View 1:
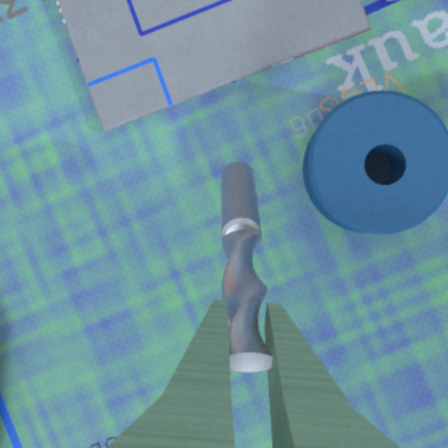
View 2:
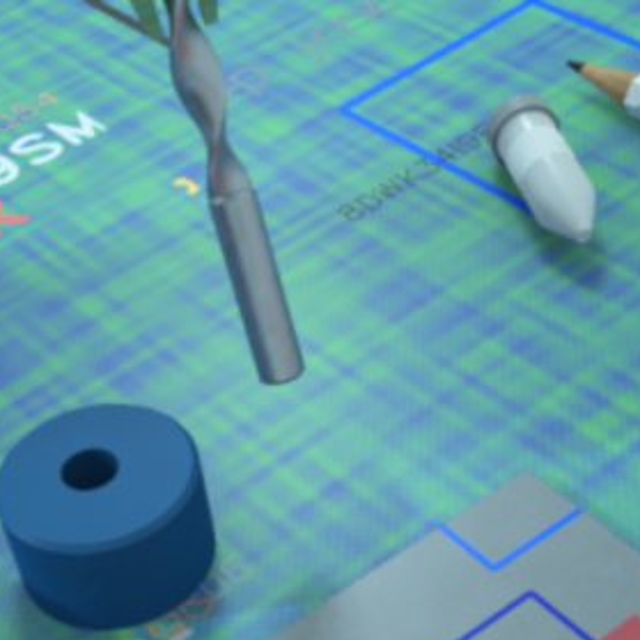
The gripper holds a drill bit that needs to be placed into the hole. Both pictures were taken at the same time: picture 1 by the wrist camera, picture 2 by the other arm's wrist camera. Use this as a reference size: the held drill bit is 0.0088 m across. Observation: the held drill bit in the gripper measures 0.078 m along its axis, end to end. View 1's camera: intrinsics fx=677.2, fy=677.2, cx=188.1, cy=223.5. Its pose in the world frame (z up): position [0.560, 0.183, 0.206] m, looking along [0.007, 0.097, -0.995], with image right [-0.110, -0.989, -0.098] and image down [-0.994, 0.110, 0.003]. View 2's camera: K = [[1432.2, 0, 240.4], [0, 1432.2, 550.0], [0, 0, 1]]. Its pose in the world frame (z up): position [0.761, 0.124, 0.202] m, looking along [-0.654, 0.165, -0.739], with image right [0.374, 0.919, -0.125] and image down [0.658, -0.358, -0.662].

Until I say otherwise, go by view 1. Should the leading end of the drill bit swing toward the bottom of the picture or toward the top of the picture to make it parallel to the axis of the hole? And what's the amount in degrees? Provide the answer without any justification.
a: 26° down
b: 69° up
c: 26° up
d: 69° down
a
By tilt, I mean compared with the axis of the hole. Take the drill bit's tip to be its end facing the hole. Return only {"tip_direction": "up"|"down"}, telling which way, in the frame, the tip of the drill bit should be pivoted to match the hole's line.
{"tip_direction": "down"}
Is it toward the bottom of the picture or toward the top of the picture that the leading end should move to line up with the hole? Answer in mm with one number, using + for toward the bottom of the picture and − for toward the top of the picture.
-3
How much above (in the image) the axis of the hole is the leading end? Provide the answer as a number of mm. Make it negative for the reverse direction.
-3
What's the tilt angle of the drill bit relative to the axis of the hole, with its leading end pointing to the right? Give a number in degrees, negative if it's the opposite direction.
-3
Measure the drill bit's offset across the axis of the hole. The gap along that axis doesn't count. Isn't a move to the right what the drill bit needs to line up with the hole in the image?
Yes
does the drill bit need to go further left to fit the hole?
no
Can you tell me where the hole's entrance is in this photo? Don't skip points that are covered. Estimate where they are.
[385, 164]
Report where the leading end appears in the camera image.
[237, 175]
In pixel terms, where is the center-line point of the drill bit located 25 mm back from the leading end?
[240, 217]
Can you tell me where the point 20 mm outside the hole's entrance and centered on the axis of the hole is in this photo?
[401, 157]
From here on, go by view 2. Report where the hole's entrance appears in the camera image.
[89, 469]
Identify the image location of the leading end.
[283, 378]
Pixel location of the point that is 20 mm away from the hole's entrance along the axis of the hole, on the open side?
[65, 387]
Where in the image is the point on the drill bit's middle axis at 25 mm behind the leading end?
[246, 246]
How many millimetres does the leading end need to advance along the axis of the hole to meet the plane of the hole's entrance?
6 mm
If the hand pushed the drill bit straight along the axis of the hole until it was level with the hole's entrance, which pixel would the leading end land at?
[286, 400]
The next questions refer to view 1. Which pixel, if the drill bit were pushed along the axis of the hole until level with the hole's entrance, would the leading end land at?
[238, 177]
